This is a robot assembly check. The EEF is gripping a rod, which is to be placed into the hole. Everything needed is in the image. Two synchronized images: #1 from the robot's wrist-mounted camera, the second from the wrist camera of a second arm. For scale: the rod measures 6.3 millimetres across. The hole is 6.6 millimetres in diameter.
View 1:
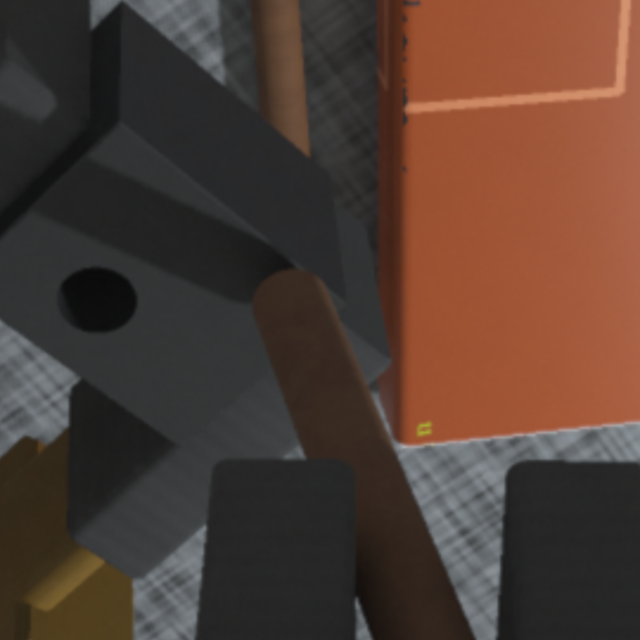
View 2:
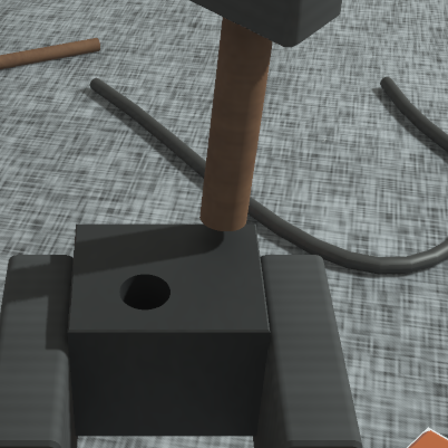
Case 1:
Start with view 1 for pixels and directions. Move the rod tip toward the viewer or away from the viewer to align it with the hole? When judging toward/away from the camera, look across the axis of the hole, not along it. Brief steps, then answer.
View 1: tip at (290,303), hole at (97,300)
View 2: tip at (223,218), hole at (144,291)
Let g be the gap along the axis, d the offset away from view 1's camera, and s the offset to the right in view 1
s ≈ 15.6 mm
In view 1 it looks -0.5 mm out along the axis: 0.56 g + 0.83 d - 0.07 s = -0.5
In view 2 it looks 9.8 mm out along the axis: 0.72 g - 0.5 d + 0.48 s = 9.8
Solving: g = 2.5 mm, d = -1.0 mm
So: away
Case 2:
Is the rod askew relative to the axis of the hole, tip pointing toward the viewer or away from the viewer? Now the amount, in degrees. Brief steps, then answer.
Tip at (290,303)
30 mm back along its center line: (375,519)
If it were straight, that would be at (312,544)
The difference has a component of 19.5 px toward the viewer
At about 10.88 px/mm, that's 19.5 / 10.88 = 1.8 mm
Its rear end leans asin(1.8 / 30) = 3° that way, so its tip points away from the viewer
So: away, 3°
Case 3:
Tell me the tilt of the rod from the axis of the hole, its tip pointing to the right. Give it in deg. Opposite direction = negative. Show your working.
Tip at (290,303)
30 mm back along its center line: (375,519)
If it were straight, that would be at (312,544)
The difference has a component of 62.8 px to the right
At about 14.27 px/mm, that's 62.8 / 14.27 = 4.4 mm
Its rear end leans asin(4.4 / 30) = 8° that way, so its tip points to the left
So: -8
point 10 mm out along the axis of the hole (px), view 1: (94,372)
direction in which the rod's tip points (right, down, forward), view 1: [-0.24, -0.58, 0.78]
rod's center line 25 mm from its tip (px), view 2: (246,41)
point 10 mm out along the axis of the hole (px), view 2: (145,232)
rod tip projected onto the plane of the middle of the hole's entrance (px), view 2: (222,232)
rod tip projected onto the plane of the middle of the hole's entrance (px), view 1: (288,286)
